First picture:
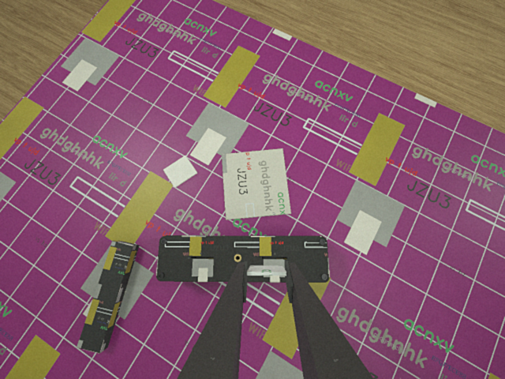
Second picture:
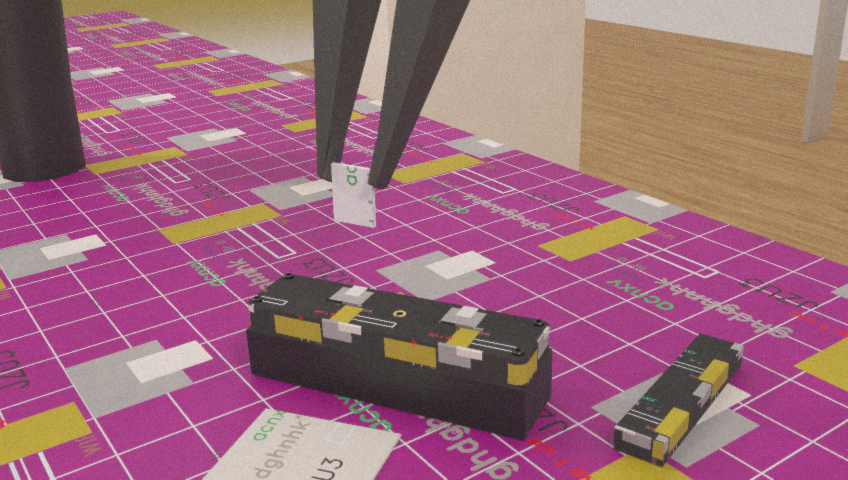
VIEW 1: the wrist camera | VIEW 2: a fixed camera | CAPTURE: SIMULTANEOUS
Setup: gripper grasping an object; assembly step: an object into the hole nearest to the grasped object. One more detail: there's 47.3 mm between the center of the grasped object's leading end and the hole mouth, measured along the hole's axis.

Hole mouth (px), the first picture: x=274, y=258
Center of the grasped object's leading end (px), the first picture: x=266, y=267
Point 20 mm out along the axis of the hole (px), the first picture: x=276, y=260
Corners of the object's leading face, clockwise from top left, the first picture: x=250, y=265, x=282, y=265, x=282, y=268, x=250, y=268
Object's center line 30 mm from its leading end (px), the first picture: x=266, y=273
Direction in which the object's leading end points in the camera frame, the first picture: [0.05, 0.21, 0.98]
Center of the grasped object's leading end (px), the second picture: x=354, y=223
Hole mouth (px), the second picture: x=342, y=302
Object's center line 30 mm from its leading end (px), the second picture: x=352, y=169
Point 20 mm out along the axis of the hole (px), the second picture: x=339, y=269
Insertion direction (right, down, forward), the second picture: [0.03, 0.92, 0.40]
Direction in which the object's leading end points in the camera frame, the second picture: [0.01, 0.91, 0.41]
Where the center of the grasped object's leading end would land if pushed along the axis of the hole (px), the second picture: x=360, y=303
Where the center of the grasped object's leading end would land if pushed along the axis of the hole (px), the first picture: x=264, y=260
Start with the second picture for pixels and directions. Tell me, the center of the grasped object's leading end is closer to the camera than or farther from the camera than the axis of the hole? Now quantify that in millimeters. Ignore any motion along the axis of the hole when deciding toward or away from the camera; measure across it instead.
Closer, 3.0 mm
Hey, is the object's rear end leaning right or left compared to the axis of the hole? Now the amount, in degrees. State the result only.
Right, 1°
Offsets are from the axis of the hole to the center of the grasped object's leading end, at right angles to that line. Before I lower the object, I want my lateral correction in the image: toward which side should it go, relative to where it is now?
The left.
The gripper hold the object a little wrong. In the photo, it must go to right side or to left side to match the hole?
Left side
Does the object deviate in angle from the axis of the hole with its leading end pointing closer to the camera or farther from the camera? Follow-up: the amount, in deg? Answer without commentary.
Farther, 1°
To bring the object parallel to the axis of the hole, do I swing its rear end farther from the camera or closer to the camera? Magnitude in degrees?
Farther, 1°
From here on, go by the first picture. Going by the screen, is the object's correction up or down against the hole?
The correction is up on the screen.
